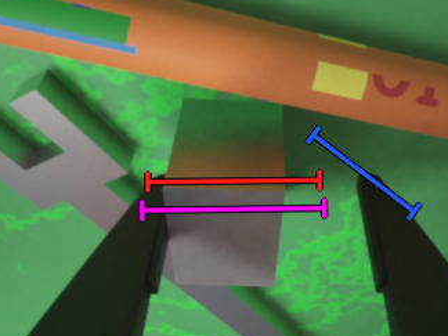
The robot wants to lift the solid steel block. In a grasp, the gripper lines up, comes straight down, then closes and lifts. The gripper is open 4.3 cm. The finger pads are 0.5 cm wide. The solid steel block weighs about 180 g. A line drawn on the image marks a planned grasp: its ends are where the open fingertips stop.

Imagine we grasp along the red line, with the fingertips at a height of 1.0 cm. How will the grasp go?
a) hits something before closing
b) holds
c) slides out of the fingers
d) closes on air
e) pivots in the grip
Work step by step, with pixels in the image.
Open fingertips: (147, 182) and (319, 180)
Way in: clear.
The fingers overlap it by 1.8 cm from their tips.
Width at the pads: 2.3 cm
Once gripped, the pads press on it head-on.
Weight: about 180 g
Center of mass: (229, 192), 0.1 cm horizontally from the middle of where it's gripped
The pads can hold that.
Answer: b
